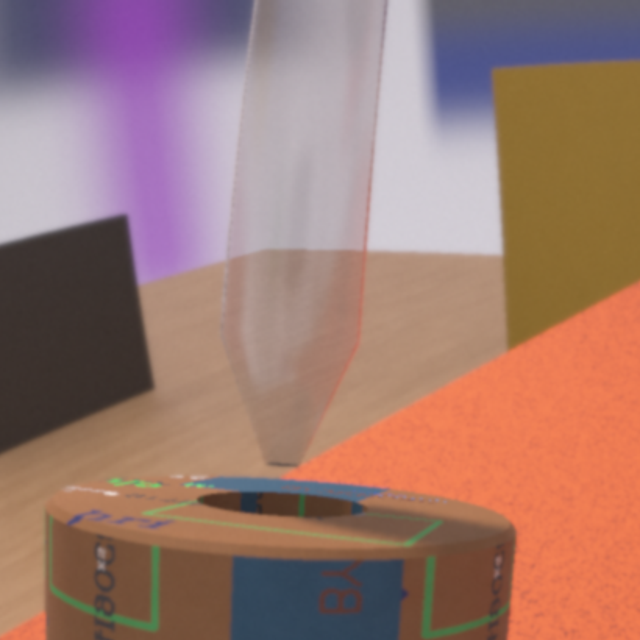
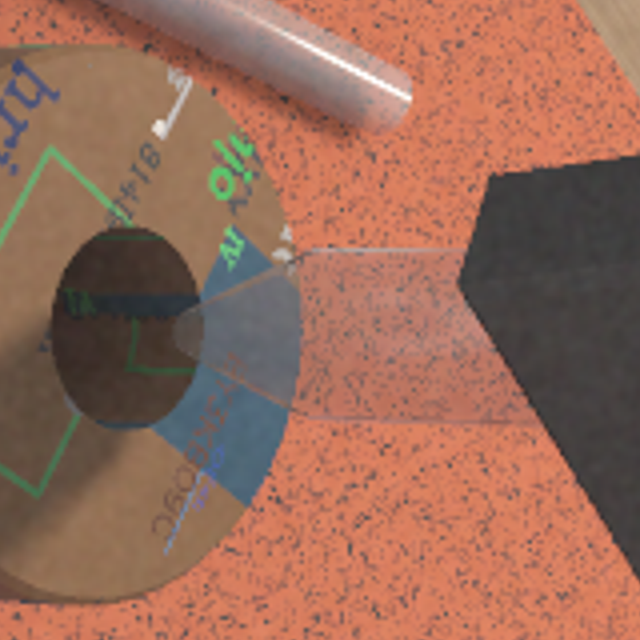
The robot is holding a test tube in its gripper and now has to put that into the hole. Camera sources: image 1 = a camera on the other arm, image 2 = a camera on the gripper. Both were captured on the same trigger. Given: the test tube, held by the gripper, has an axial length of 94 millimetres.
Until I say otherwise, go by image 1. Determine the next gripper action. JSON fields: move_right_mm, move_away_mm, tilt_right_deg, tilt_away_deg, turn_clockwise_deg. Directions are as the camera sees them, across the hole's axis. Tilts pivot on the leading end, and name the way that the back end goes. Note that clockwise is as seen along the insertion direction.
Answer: {"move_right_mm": 0.3, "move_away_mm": -2.6, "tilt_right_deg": 0, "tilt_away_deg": 0, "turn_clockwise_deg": 0}
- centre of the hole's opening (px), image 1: [282, 503]
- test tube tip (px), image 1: [282, 464]
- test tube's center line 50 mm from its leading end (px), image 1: [320, 12]
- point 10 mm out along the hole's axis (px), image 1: [288, 405]
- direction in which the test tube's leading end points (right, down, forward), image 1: [-0.07, 1.00, 0.07]
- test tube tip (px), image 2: [189, 332]
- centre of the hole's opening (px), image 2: [131, 328]
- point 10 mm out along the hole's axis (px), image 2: [230, 330]
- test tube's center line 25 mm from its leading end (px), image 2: [443, 336]
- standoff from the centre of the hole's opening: 3.7 mm
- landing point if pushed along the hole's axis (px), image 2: [153, 331]
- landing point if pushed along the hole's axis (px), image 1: [280, 499]
